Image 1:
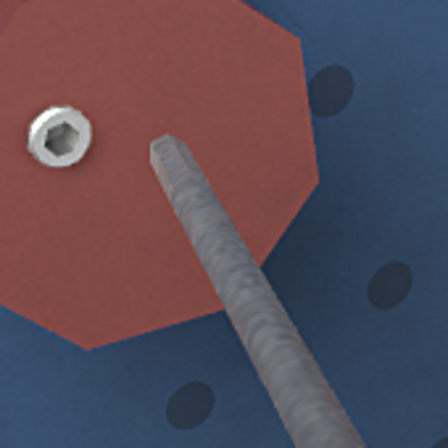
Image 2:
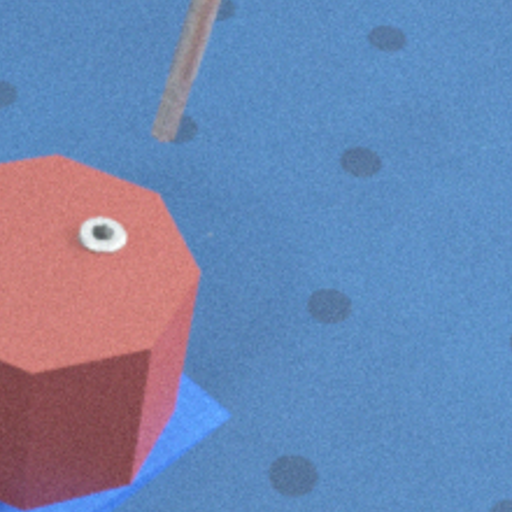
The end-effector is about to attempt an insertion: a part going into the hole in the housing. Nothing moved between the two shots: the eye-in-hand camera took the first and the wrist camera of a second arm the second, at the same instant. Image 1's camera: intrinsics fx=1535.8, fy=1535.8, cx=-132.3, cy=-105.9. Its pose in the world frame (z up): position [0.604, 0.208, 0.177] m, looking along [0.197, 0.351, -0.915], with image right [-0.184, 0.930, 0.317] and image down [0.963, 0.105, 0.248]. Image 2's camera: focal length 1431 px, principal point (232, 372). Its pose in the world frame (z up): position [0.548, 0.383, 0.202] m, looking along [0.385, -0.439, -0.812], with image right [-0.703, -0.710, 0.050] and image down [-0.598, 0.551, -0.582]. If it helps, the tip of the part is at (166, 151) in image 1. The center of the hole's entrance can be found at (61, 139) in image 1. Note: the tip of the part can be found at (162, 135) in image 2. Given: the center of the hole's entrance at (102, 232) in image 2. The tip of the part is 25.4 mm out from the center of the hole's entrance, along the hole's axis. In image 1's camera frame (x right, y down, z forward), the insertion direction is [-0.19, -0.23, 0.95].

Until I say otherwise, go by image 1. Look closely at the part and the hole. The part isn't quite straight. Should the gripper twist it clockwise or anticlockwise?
clockwise
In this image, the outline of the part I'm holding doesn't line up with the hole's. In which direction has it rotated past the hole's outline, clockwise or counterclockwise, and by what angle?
Counterclockwise, 10.5°.
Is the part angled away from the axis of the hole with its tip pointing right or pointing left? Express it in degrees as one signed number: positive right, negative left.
10.9
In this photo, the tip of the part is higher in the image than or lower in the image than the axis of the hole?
higher
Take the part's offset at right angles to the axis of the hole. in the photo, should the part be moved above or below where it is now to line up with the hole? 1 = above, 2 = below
2
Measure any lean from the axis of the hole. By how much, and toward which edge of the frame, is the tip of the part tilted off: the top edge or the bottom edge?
3.2° toward the bottom edge
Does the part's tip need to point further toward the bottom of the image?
No
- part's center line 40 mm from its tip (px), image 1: (281, 358)
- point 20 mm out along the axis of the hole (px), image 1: (125, 218)
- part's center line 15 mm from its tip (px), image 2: (192, 41)
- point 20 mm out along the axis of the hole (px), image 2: (113, 130)
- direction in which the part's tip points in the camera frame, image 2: [-0.29, 0.72, 0.63]
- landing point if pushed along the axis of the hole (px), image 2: (143, 266)
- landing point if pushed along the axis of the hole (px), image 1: (78, 59)
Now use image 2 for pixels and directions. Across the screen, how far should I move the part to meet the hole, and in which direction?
6.9 mm to the left
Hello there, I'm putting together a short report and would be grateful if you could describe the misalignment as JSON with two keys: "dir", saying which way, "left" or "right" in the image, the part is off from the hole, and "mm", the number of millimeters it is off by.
{"dir": "right", "mm": 6.9}
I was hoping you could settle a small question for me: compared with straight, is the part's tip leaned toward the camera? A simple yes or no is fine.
Yes
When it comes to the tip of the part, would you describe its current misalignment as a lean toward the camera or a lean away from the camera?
Toward
